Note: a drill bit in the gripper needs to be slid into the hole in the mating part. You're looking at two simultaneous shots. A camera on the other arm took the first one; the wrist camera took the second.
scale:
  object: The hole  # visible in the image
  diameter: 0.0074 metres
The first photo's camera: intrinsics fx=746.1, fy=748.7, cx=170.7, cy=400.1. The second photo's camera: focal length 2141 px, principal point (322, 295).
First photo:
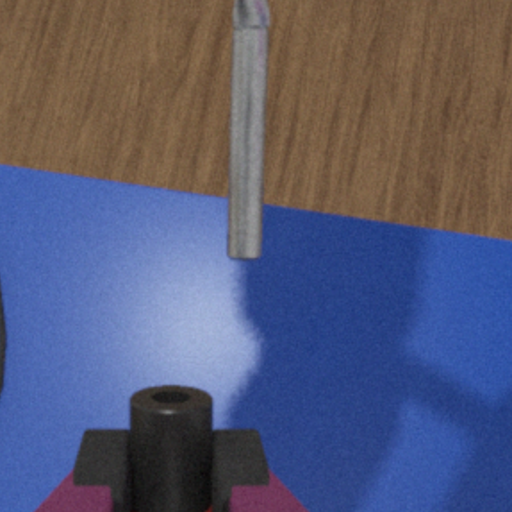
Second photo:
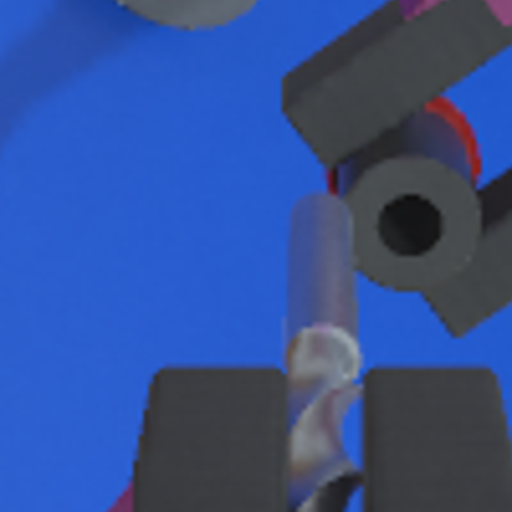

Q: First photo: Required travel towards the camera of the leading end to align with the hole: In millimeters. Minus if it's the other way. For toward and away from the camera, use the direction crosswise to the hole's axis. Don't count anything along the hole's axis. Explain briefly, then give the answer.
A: The first photo: leading end at (243, 258), hole at (171, 397)
The second photo: leading end at (320, 220), hole at (410, 225)
Let g be the gap along the axis, d the offset away from the first photo's camera, and s the offset to the right in the first photo
s ≈ 13.2 mm
In the first photo it looks 25.4 mm out along the axis: 0.95 g + 0.32 d - 0.02 s = 25.4
In the second photo it looks -8.8 mm across the axis (right is positive): -0.9 d - 0.43 s = -8.8
Solving: g = 25.8 mm, d = 3.5 mm
=> 3.5
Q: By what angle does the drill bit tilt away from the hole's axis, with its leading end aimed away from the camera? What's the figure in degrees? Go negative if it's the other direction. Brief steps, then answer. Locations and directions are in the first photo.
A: If it were straight, the drill bit would be seen about 82° from end-on
It's seen about 82° from end-on
Its tail end leans 82 - 82 = 0°
=> 0
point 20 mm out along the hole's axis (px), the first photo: (171, 293)
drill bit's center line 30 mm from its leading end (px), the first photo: (249, 82)
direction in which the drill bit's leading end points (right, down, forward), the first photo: [0.00, 0.94, 0.33]
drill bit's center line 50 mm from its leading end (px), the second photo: (323, 419)
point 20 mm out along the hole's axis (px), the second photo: (417, 286)
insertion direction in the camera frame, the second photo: [0.00, -0.34, 0.94]
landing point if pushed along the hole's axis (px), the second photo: (320, 147)
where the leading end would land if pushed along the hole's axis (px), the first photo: (239, 392)
